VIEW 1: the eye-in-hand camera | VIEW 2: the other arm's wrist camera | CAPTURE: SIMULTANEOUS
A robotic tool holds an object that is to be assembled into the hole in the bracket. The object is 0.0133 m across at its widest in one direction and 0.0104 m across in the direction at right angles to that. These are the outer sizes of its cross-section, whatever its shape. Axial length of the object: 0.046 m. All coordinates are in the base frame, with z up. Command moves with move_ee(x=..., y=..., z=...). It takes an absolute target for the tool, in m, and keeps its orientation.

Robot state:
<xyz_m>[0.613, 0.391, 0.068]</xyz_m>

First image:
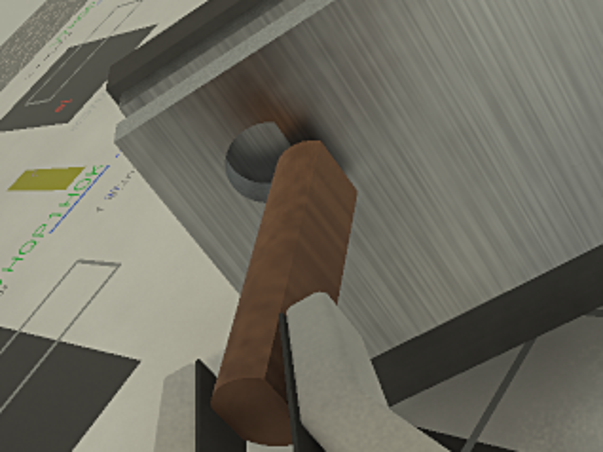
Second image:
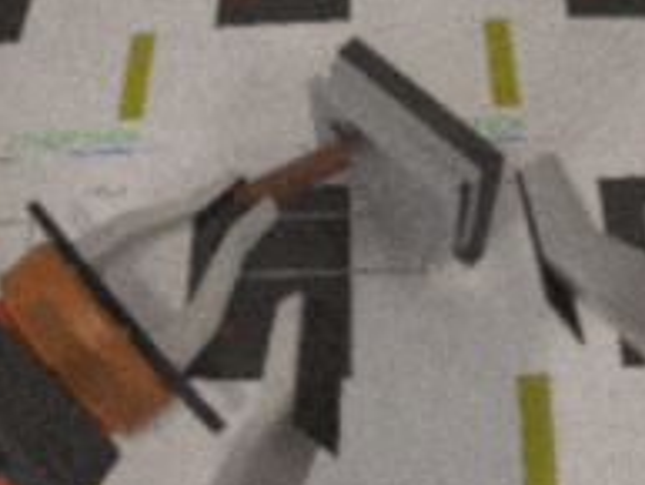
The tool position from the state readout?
[0.613, 0.391, 0.068]

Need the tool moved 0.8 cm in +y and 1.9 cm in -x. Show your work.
Now at [0.613, 0.391, 0.068]
Move by [-0.019, 0.008, 0.000]
x: 0.613 - 0.019 = 0.594
y: 0.391 + 0.008 = 0.399
z: 0.068 + 0.000 = 0.068
Answer: move_ee(x=0.594, y=0.399, z=0.068)
